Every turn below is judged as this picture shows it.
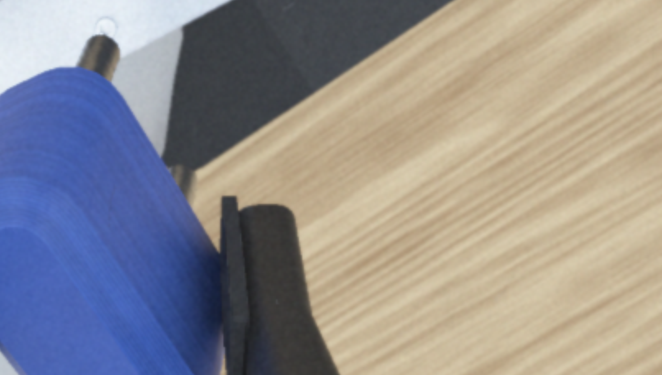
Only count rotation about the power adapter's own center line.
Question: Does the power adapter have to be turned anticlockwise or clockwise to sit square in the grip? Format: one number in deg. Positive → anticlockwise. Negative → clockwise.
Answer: -29.3
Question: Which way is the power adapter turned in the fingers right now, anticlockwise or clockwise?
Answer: anticlockwise
